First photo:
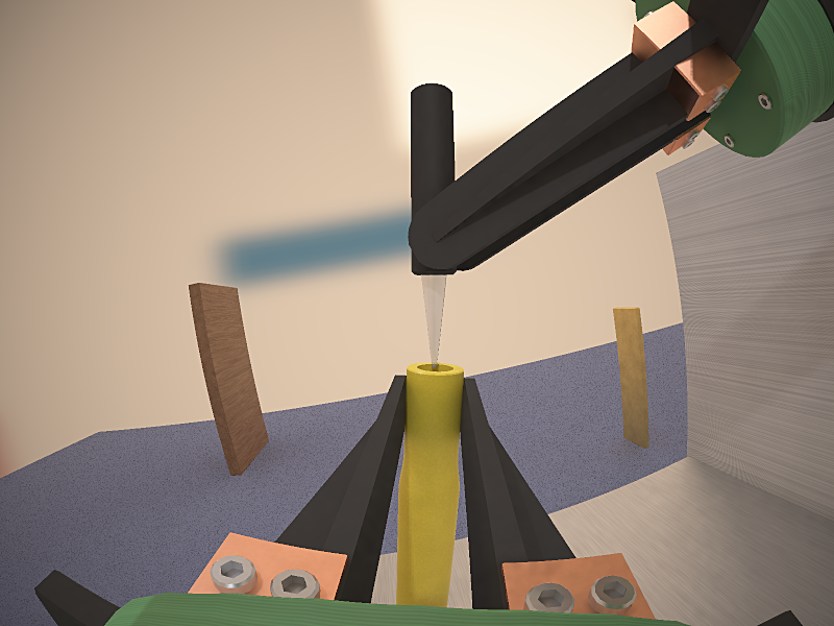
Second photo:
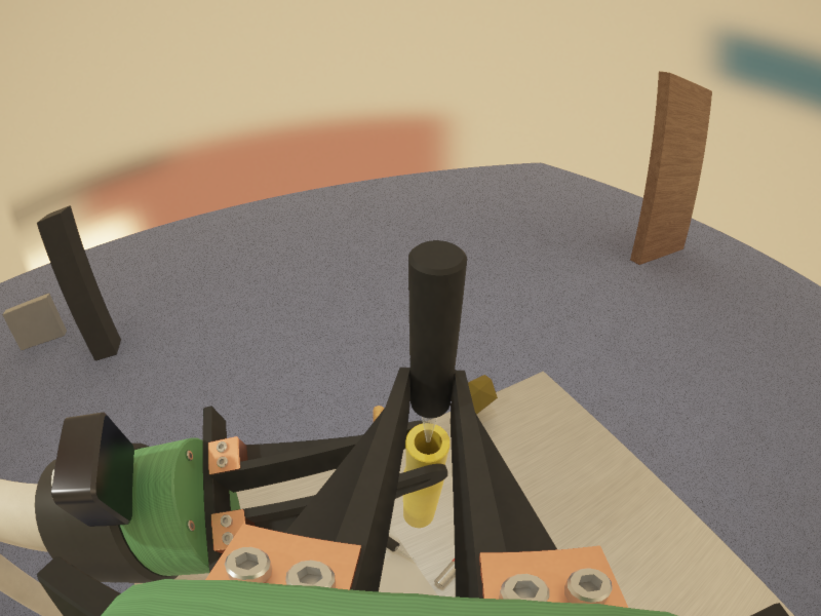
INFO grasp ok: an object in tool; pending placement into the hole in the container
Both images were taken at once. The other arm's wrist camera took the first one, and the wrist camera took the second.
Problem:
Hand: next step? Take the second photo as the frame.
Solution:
Tilt the object's back end 2° toward the viewer, pivoting on its leading end. Then push it straight in.
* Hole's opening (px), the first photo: (435, 367)
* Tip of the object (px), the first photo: (434, 367)
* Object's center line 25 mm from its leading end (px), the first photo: (434, 290)
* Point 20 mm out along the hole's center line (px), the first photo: (438, 306)
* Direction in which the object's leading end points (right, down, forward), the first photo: [0.01, 1.00, 0.07]
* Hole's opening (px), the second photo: (428, 441)
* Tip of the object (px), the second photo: (428, 440)
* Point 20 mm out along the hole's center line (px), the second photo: (430, 419)
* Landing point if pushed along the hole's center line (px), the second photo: (428, 441)
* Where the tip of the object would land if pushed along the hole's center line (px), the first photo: (434, 367)
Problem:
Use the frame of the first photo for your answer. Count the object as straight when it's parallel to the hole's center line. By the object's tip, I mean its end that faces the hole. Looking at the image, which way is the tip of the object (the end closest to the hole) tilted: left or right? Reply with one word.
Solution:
right
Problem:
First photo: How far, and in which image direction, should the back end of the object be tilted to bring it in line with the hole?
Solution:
3° to the right
